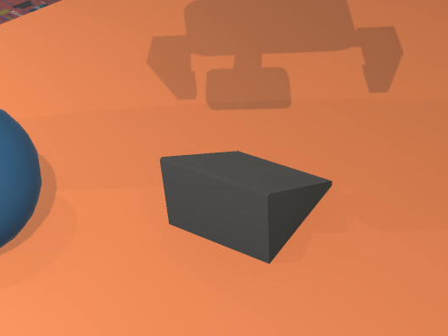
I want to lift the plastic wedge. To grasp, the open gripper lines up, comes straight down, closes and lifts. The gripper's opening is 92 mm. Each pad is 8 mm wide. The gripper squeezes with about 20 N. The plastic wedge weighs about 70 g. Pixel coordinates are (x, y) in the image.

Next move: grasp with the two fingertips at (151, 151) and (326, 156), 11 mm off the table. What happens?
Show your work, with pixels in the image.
Way in: clear.
The fingers overlap it by 3 mm from their tips.
They meet a corner or a slope.
That's too steep for friction to hold.
Answer: It slips out of the fingers as they lift.
